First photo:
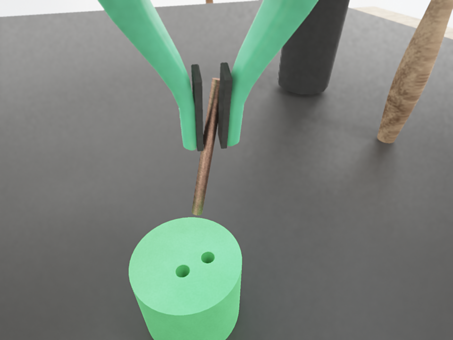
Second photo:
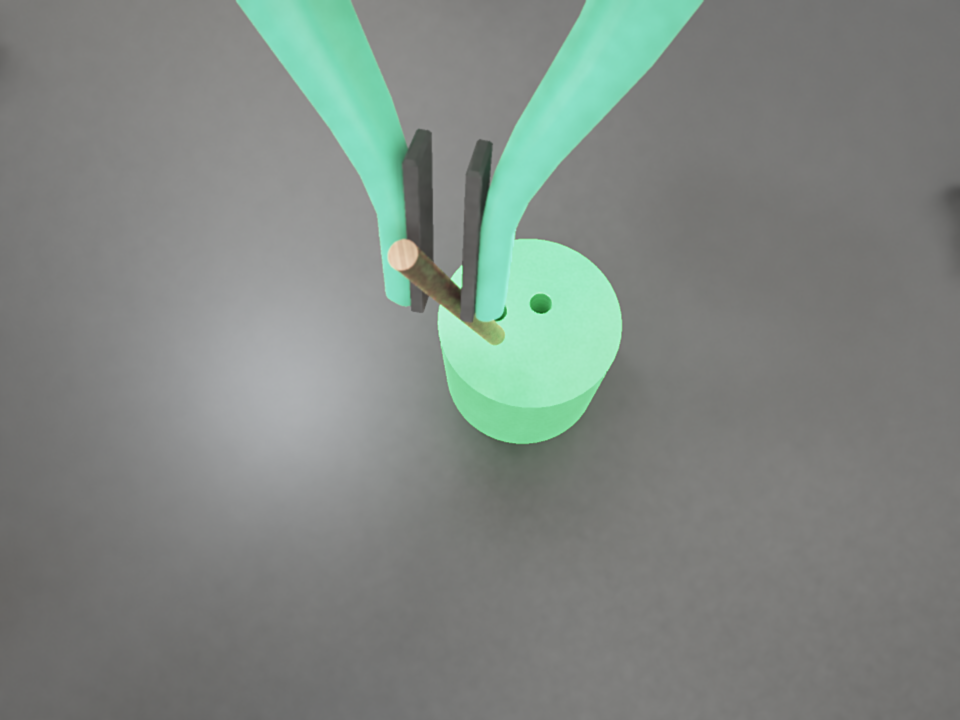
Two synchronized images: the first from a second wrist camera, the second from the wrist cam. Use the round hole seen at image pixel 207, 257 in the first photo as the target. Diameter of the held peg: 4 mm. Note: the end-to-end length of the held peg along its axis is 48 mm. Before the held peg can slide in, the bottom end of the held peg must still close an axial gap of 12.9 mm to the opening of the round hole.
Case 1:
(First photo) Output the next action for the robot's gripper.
Tilt the held peg's upper end 12 degrees to the left and 13 degrees nearer to the camera, pivoting on its bottom. Move the held peg 2.7 mm to the right and 11.0 mm nearer to the camera. Then slide it straight in.
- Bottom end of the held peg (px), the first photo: (196, 212)
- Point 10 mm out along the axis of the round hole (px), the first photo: (206, 240)
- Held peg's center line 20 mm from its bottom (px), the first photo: (204, 163)
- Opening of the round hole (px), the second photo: (495, 310)
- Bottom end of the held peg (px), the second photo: (495, 335)
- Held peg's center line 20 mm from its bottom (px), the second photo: (466, 310)
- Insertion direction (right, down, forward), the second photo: [0.00, 0.33, 0.95]
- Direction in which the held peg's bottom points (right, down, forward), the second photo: [0.26, 0.16, 0.95]
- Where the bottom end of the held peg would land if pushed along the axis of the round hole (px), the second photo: (494, 358)
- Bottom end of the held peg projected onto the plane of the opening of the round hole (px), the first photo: (198, 234)

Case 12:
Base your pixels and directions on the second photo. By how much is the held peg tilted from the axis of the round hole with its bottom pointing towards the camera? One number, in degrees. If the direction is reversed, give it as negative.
-10

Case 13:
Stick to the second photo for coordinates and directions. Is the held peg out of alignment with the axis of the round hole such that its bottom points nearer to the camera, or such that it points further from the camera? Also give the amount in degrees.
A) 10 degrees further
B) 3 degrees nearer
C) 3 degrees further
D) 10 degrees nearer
A
